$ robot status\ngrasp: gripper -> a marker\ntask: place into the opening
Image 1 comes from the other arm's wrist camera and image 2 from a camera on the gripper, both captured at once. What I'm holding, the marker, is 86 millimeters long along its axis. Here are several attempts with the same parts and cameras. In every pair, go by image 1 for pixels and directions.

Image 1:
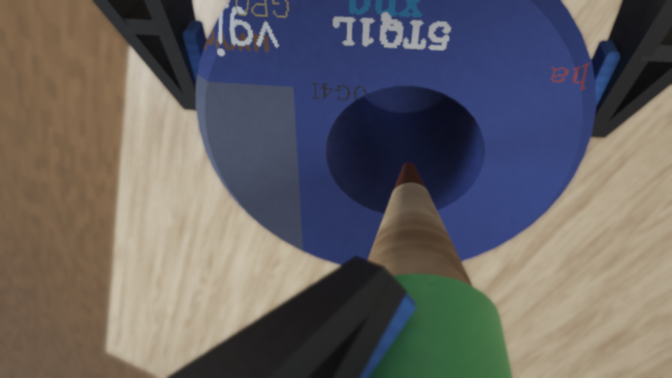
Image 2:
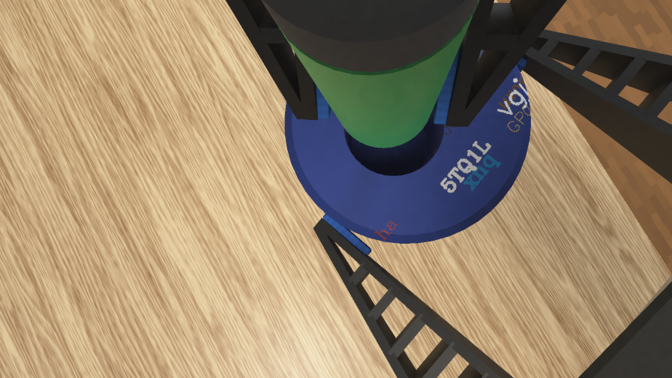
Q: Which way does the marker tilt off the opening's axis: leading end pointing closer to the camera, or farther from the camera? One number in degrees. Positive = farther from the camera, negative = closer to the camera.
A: -1

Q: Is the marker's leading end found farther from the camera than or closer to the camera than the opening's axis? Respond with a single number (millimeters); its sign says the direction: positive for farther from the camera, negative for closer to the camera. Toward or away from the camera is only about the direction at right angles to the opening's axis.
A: 1.6
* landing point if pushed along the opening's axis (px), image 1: (408, 166)
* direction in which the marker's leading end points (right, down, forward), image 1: [0.09, -0.64, 0.76]

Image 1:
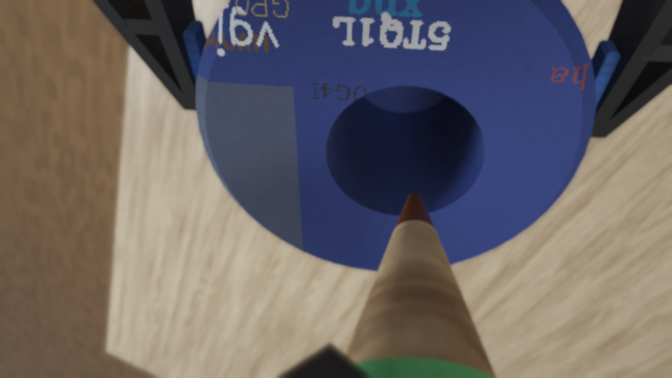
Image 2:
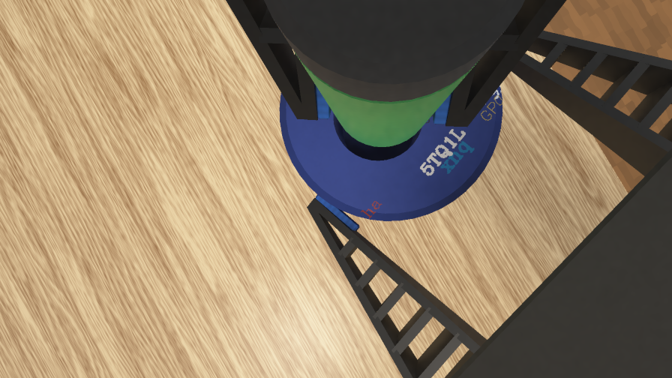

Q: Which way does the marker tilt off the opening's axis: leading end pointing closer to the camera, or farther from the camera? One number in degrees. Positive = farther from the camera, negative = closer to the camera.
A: 0

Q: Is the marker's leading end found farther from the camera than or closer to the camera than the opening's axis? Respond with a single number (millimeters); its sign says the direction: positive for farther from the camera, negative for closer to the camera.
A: -1.9
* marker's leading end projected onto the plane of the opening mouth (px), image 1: (414, 147)
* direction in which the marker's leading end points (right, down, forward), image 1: [0.12, -0.62, 0.77]

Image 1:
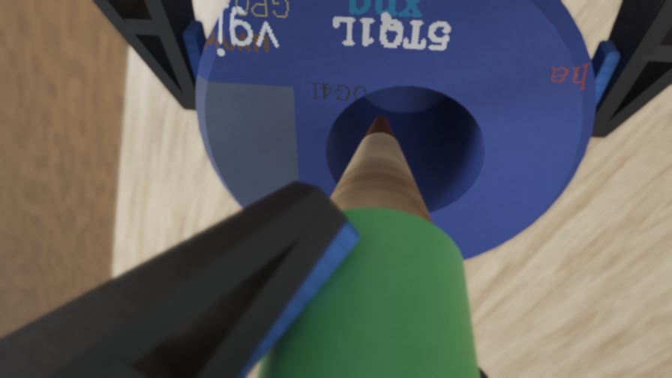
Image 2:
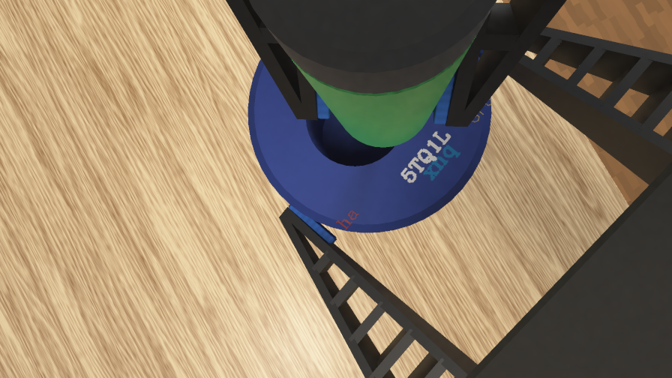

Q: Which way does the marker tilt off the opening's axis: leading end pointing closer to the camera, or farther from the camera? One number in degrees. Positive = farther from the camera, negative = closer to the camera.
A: -1

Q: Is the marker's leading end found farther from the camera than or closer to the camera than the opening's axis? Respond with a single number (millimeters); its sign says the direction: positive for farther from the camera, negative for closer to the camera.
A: -6.4
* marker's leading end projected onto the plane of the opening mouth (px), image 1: (381, 120)
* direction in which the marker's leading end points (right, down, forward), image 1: [0.10, -0.64, 0.76]
